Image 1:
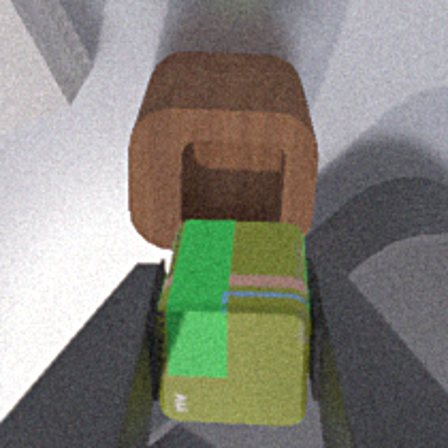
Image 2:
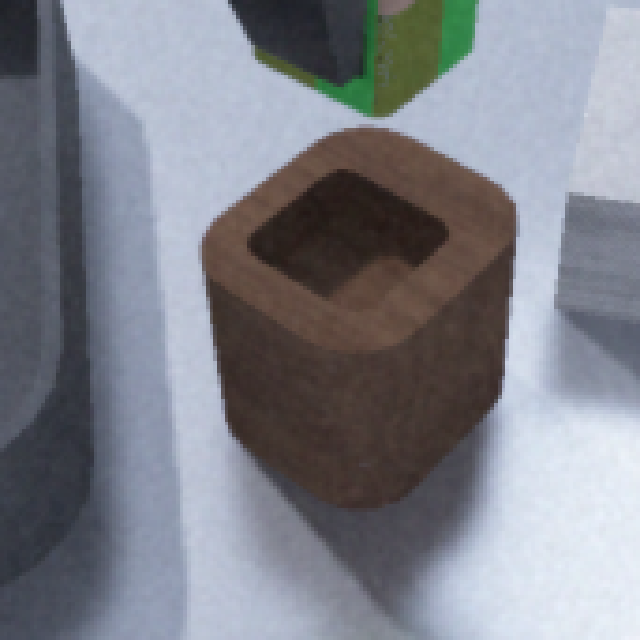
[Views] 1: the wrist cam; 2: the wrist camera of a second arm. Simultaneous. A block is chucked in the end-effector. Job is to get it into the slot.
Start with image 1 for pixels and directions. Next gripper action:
Tilt the block's back end 3° to the right, pivoting on its leading end. Turn it 3° clockwise, as seen from its back end. Shift the block 1.5 mm to the left and 4.5 mm further from the camera. Then push it straight in.
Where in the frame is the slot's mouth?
[231, 187]
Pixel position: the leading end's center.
[240, 272]
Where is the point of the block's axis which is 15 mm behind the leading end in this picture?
[234, 338]
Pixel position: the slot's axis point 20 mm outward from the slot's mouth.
[231, 244]
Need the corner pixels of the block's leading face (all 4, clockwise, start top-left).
[181, 221], [299, 224], [295, 320], [184, 316]
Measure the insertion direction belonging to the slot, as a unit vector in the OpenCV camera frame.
[0.00, -0.35, 0.94]
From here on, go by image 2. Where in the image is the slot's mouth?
[348, 237]
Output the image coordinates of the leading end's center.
[364, 54]
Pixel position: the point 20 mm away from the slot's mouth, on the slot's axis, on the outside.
[344, 124]
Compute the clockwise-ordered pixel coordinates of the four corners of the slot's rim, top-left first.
[235, 245], [340, 163], [459, 229], [358, 320]
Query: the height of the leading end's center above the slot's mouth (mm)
33.8 mm
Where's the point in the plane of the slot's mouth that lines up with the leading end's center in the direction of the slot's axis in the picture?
[368, 257]
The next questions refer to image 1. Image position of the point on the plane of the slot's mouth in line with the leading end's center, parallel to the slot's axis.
[239, 169]
